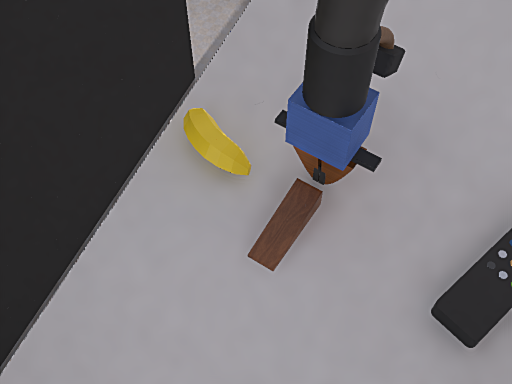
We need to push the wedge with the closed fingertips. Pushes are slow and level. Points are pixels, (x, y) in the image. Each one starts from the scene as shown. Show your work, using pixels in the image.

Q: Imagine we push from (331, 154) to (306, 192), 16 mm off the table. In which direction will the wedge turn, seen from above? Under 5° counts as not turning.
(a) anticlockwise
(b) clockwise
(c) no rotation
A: Center of mass: (291, 217)
The line of the push goes through the center of mass.
That leaves almost no lever to turn it.
Answer: c

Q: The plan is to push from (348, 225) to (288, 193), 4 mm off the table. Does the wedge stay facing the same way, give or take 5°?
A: Center of mass: (291, 217)
Looking along the push, its line passes 23 mm right of the center of mass.
Pushing on the right turns it counterclockwise.
Answer: No.

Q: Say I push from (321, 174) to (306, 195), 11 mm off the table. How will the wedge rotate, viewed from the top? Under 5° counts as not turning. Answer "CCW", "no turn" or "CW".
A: Center of mass: (291, 217)
The line of the push goes through the center of mass.
That leaves almost no lever to turn it.
Answer: no turn

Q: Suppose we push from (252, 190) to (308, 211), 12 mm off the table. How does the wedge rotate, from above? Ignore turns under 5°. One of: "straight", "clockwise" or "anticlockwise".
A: Center of mass: (291, 217)
Looking along the push, its line passes 9 mm left of the center of mass.
Pushing on the left turns it clockwise.
Answer: clockwise

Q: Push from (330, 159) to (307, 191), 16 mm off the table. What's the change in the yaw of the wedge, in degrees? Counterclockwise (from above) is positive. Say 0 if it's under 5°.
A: Center of mass: (291, 217)
The line of the push goes through the center of mass.
That leaves almost no lever to turn it.
Answer: 0

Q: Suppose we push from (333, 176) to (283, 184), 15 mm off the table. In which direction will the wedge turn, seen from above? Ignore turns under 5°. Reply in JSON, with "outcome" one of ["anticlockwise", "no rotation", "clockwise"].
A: Center of mass: (291, 217)
Looking along the push, its line passes 31 mm right of the center of mass.
Pushing on the right turns it counterclockwise.
Answer: {"outcome": "anticlockwise"}
